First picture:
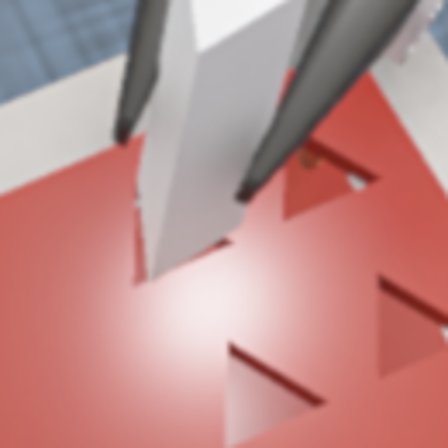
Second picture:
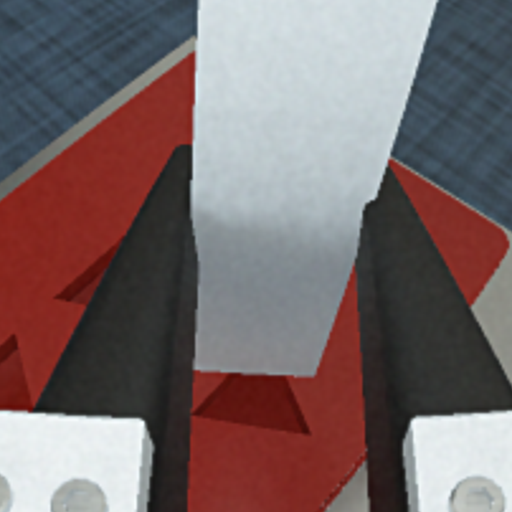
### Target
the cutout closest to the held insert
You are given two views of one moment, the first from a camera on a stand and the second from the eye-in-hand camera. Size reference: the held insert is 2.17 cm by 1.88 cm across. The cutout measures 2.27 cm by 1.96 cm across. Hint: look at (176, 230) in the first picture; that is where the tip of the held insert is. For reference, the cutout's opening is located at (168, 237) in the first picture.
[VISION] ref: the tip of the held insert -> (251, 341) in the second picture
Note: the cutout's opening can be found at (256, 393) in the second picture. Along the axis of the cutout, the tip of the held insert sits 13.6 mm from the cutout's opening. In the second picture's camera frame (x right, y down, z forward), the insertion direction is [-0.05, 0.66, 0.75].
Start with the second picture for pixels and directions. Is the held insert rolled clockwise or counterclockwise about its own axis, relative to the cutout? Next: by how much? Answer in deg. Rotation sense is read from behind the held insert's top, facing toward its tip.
Counterclockwise, 8°

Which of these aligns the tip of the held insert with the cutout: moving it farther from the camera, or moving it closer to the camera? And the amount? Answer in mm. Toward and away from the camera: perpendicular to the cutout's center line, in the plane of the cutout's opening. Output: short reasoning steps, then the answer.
The second picture: tip at (251, 341), cutout at (256, 393)
The first picture: tip at (176, 230), cutout at (168, 237)
Let g be the gap along the axis, d the offset away from the second picture's camera, and s the offset to the right in the second picture
s ≈ -2.1 mm
In the second picture it looks 9.0 mm out along the axis: 0.37 g + 0.93 d + 0.02 s = 9.0
In the first picture it looks 1.8 mm out along the axis: 0.44 g - 0.87 d + 0.23 s = 1.8
Solving: g = 13.7 mm, d = 4.3 mm
=> Closer, 4.3 mm

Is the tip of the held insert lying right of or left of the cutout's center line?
Left

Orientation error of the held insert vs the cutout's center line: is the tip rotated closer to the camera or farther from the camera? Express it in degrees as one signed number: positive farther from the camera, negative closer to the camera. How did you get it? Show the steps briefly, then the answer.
Tip at (251, 341)
50 mm back along its center line: (284, 152)
If it were straight, that would be at (273, 162)
The difference has a component of 11.7 px farther from the camera
At about 6.37 px/mm, that's 11.7 / 6.37 = 1.8 mm
Its top leans asin(1.8 / 50) = 2° that way, so its tip points closer to the camera
=> -2

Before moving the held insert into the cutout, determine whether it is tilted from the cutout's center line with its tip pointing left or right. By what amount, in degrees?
Left, 1°

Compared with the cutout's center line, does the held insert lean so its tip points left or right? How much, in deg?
Left, 1°

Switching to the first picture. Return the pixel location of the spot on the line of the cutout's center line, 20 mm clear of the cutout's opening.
(182, 193)

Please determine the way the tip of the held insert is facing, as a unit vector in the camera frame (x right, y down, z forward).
[0.04, 0.39, 0.92]

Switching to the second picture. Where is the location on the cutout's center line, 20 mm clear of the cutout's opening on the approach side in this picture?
(263, 350)

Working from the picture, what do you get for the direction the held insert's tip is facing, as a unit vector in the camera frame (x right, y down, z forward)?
[-0.08, 0.68, 0.73]

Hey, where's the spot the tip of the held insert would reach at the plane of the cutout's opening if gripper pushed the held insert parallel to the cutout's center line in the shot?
(248, 371)

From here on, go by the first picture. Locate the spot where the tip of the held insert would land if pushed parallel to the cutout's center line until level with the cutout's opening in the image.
(167, 260)

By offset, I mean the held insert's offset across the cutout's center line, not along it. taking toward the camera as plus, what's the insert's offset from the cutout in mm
+4.7 mm

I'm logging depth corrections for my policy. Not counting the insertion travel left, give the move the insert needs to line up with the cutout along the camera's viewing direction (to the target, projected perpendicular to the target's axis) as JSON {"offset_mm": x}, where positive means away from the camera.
{"offset_mm": 4.7}
